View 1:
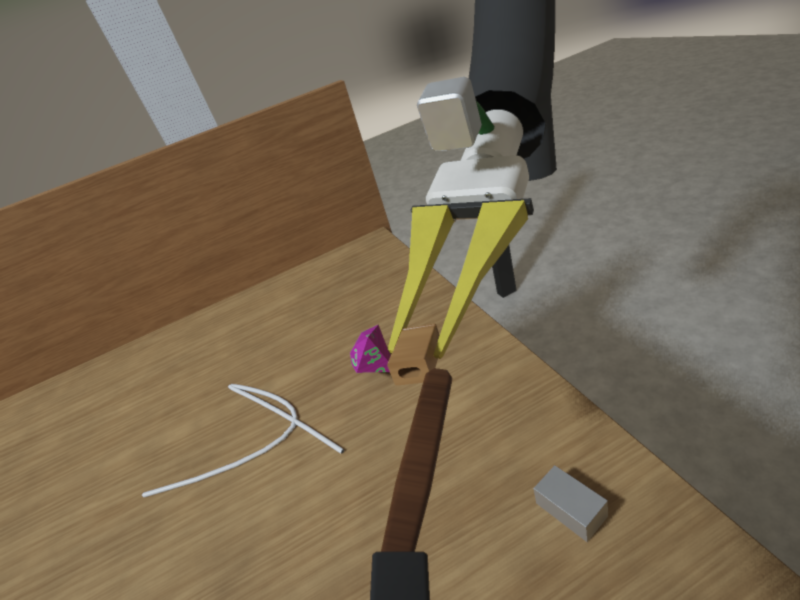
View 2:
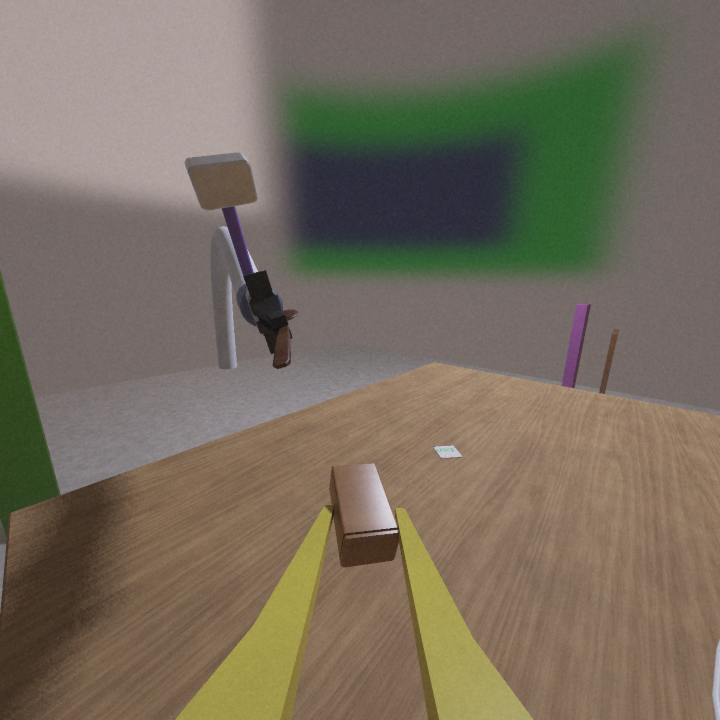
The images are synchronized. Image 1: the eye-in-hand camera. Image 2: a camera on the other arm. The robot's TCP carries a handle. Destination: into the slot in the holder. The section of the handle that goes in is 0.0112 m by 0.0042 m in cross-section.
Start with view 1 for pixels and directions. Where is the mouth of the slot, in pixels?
(409, 372)
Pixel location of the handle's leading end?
(440, 371)
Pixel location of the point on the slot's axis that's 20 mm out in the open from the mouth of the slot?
(401, 395)
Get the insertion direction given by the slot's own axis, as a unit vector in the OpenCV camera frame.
[0.23, -0.47, 0.85]
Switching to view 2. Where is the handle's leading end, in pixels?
(281, 366)
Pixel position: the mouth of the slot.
(352, 476)
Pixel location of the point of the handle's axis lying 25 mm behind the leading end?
(282, 351)
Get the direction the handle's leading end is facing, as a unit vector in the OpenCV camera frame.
[0.22, 0.37, -0.90]
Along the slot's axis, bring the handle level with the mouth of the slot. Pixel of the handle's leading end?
(277, 417)
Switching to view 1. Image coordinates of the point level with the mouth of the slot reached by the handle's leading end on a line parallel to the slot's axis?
(457, 306)
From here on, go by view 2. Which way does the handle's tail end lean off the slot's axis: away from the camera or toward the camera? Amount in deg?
1 deg away
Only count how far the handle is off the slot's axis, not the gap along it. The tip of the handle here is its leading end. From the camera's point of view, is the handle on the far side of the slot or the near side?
The near side
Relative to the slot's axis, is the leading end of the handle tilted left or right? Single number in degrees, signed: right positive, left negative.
0
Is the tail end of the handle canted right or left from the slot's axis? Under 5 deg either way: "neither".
neither
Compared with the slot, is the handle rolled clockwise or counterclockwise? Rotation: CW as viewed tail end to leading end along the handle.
Clockwise
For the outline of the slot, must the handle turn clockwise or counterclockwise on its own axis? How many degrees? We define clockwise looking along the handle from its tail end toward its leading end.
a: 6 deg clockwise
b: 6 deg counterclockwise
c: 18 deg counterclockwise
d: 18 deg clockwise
c
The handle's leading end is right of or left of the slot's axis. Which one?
Left
